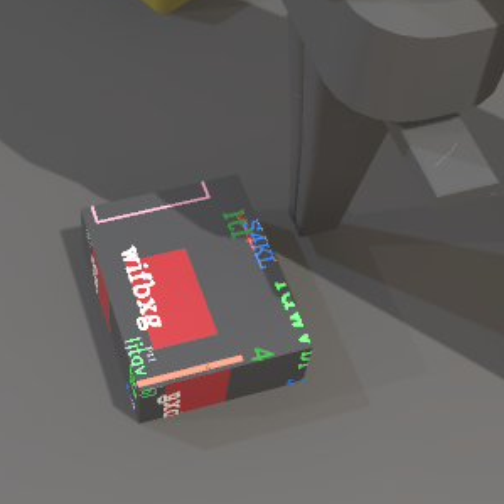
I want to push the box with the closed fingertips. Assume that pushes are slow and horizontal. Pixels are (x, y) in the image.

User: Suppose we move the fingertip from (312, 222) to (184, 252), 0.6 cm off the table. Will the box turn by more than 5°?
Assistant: Yes
